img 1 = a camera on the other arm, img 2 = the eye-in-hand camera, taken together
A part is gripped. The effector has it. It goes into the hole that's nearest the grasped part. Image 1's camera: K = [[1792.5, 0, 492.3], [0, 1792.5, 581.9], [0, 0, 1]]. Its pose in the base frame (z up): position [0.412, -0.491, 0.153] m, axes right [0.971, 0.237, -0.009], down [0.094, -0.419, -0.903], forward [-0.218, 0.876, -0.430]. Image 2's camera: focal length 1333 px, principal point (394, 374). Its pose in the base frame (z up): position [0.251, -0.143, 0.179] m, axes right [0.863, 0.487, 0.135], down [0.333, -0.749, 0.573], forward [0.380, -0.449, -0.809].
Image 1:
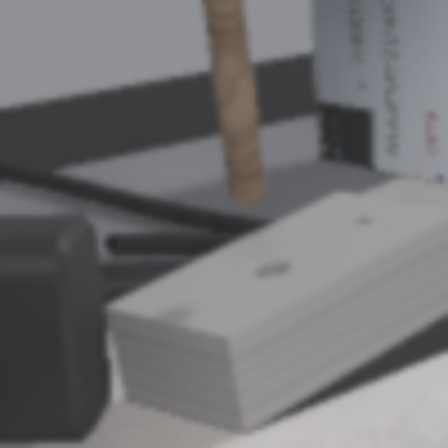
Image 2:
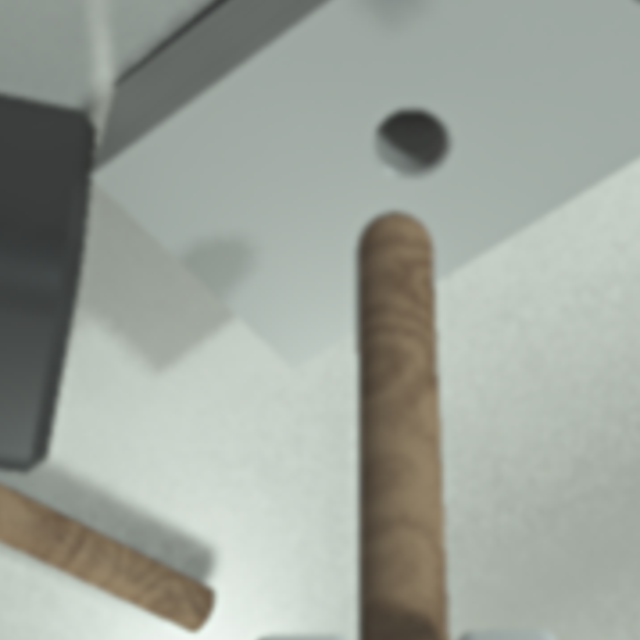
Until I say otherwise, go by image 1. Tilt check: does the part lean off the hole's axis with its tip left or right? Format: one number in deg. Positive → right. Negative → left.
-2

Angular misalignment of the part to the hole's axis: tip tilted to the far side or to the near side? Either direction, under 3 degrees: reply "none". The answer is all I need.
Far side

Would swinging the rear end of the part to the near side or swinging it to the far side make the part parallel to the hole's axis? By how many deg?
20 degrees to the far side

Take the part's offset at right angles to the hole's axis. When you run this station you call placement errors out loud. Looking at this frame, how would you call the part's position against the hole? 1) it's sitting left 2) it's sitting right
1

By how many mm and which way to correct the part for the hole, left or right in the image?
2 mm right
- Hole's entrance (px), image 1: (270, 268)
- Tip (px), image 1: (248, 201)
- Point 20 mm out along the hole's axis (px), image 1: (253, 164)
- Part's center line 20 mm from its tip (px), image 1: (237, 109)
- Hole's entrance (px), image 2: (410, 143)
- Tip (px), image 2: (394, 219)
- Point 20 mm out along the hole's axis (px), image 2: (419, 263)
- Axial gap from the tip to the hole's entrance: 13 mm
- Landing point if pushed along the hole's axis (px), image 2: (390, 142)
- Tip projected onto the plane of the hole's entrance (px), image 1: (260, 270)

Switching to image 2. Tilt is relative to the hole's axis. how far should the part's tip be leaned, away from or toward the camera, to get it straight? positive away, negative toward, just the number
+20°

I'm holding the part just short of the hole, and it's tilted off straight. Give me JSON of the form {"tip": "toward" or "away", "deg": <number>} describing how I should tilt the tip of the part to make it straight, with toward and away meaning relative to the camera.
{"tip": "away", "deg": 20}
